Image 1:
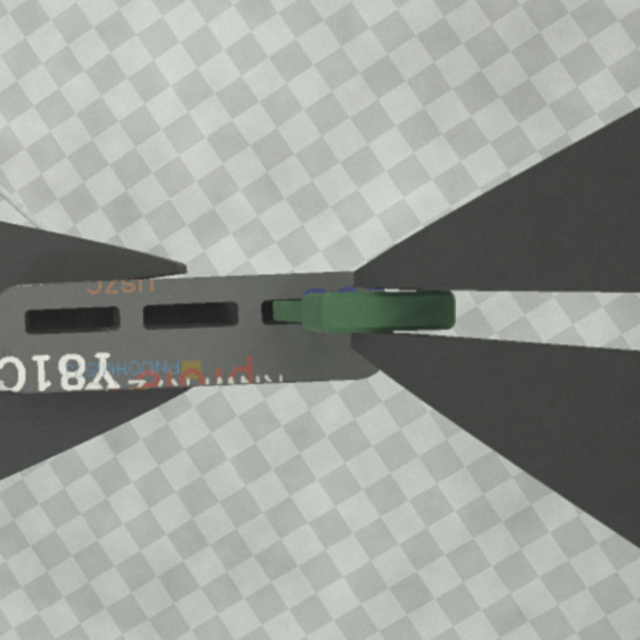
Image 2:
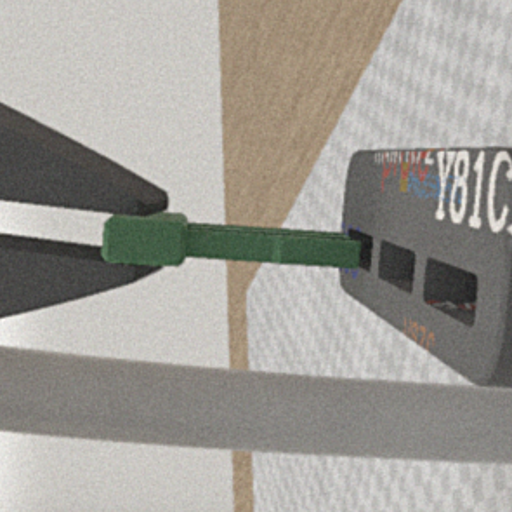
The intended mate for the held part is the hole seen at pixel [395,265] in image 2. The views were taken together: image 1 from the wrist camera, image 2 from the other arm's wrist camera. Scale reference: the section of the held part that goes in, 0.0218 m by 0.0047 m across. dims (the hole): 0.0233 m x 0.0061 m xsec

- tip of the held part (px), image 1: (313, 309)
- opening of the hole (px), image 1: (190, 315)
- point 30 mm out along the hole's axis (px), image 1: (213, 319)
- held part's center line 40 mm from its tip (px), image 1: (384, 311)
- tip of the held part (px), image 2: (350, 250)
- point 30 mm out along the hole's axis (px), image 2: (195, 251)
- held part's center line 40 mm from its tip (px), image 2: (125, 234)
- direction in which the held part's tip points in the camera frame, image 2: [1.00, 0.07, -0.04]
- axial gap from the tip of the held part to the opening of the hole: 1.2 mm
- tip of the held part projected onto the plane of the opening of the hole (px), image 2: (357, 250)
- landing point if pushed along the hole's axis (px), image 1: (312, 309)
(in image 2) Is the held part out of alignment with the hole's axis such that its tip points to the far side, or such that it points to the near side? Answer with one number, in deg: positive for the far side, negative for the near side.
-2
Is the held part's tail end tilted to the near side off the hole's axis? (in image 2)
no
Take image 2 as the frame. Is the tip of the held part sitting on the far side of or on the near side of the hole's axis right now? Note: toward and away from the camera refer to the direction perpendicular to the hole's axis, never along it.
far side
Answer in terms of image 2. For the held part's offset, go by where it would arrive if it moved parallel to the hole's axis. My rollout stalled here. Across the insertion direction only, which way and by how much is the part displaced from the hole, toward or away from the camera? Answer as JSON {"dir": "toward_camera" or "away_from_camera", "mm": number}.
{"dir": "away_from_camera", "mm": 29.4}
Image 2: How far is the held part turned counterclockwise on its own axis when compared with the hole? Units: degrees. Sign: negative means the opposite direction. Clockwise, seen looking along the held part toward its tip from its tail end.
-1
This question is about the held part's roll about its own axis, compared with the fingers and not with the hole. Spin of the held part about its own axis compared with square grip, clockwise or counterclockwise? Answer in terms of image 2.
counterclockwise
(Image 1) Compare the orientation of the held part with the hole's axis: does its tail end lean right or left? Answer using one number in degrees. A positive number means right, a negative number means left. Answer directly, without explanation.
2
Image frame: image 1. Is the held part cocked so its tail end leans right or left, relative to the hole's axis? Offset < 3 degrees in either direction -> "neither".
neither
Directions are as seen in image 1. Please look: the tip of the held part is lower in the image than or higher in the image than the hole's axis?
higher
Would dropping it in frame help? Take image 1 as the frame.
Yes
